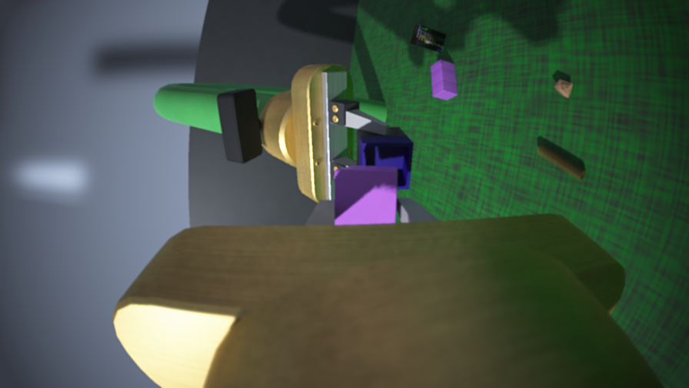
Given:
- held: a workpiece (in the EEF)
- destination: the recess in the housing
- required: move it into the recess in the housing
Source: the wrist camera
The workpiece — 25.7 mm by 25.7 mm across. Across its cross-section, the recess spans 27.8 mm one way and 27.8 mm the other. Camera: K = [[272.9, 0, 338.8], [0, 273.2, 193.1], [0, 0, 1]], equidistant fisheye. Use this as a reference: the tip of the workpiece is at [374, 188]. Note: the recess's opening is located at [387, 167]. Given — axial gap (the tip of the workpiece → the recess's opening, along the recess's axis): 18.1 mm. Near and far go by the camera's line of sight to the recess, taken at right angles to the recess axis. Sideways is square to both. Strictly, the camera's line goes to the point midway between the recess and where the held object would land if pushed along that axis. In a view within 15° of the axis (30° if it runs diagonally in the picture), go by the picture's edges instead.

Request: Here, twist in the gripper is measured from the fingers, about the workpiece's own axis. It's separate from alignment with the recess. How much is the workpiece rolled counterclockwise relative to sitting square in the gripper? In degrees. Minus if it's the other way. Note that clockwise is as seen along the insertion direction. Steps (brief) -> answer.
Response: Across its tip, its midline runs from [352, 187] to [396, 189]
Square in the fingers, that would run from [352, 188] to [396, 188]
So it's rolled about 2° clockwise
Answer: -2

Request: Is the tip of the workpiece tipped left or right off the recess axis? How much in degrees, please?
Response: Right, 4 degrees

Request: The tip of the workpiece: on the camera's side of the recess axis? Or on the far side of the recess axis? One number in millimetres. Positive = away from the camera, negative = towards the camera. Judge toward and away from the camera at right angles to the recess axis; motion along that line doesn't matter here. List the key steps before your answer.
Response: Tip at [374, 188], recess at [387, 167]
Gap along the axis ≈ 18.1 mm
Pushed straight in, it lands at [370, 175]
Its miss has a component of 1.8 px away from the camera
Scale that way ≈ 1.43 px/mm
Offset = 1.8 / 1.43 = 1.3 mm
Answer: 1.3

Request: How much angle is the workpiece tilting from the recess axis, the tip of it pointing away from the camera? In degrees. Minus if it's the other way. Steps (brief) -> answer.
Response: Tip at [374, 188]
30 mm back along its center line: [369, 195]
If it were straight, that would be at [382, 216]
The difference has a component of 21.3 px towards the camera
At about 1.79 px/mm, that's 21.3 / 1.79 = 11.9 mm
Its tail end leans asin(11.9 / 30) = 23° that way, so its tip points away from the camera
Answer: 23
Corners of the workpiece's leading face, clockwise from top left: [353, 165], [397, 166], [395, 211], [352, 208]
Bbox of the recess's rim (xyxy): [364, 146, 410, 187]
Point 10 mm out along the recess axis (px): [390, 173]
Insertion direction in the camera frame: [-0.02, -0.47, 0.88]
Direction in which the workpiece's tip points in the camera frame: [0.21, -0.13, 0.97]
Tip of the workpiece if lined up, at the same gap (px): [392, 179]
